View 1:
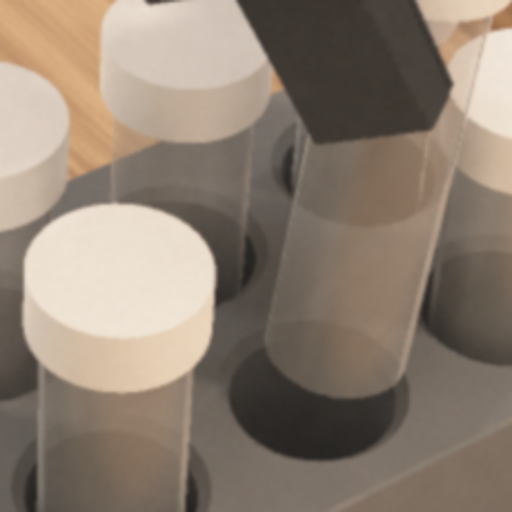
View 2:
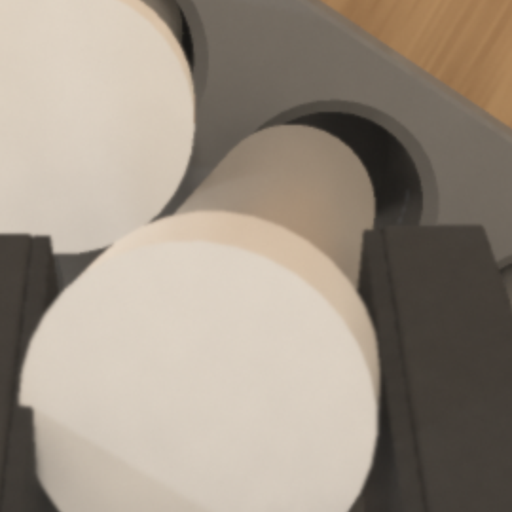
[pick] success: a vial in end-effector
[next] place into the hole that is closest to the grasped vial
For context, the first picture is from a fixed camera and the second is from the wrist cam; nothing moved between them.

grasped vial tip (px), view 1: (333, 356)
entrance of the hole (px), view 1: (313, 389)
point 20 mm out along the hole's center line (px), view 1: (323, 285)
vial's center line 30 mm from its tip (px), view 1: (374, 180)
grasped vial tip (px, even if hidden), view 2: (292, 205)
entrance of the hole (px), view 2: (329, 209)
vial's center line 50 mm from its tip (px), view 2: (238, 323)
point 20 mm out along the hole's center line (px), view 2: (347, 255)
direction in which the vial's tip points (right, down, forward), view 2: [0.15, -0.27, 0.95]
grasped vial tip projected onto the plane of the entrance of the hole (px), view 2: (290, 200)
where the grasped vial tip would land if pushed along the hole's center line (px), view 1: (332, 369)
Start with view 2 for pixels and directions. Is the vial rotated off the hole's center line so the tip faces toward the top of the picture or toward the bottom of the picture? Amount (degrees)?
down, 3°
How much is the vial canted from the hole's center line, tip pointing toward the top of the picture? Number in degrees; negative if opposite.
-3
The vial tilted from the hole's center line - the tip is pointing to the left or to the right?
right
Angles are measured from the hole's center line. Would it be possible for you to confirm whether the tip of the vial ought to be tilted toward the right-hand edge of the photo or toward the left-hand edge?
It ought to be tilted toward the left-hand edge.
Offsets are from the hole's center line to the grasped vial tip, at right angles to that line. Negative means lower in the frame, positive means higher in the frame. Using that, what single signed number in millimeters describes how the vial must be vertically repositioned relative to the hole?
-1.0 mm
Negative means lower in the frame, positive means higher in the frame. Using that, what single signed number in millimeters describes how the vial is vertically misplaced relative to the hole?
+1.0 mm
